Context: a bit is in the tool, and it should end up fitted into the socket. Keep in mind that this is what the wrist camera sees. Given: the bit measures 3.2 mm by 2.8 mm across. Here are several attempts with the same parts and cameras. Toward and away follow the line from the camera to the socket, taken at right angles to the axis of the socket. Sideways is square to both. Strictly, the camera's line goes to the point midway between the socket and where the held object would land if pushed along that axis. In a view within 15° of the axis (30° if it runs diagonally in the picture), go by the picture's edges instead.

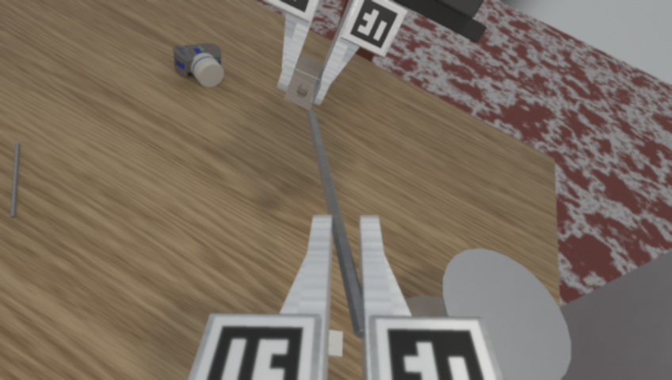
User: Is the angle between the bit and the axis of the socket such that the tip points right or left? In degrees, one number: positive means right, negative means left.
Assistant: -12
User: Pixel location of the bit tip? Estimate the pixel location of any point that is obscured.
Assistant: (311, 113)
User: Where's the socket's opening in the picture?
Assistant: (301, 93)
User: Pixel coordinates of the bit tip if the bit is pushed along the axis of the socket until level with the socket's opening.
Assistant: (313, 100)

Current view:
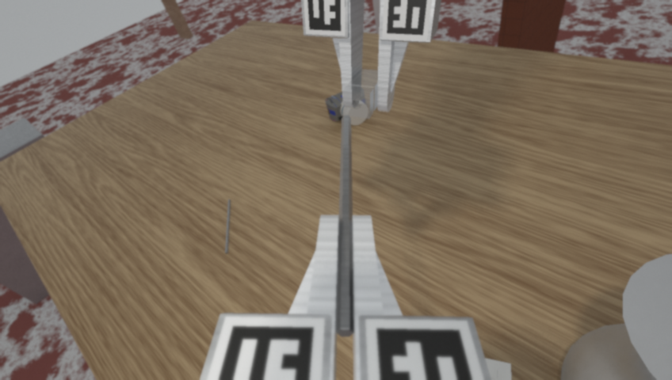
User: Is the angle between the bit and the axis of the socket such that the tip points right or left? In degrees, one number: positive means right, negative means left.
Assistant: -16
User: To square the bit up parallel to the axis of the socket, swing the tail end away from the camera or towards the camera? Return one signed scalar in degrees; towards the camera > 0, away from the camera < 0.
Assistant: -10
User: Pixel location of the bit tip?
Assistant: (346, 118)
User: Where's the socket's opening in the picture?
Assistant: (356, 104)
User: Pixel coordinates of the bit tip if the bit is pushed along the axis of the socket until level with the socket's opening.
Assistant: (356, 104)
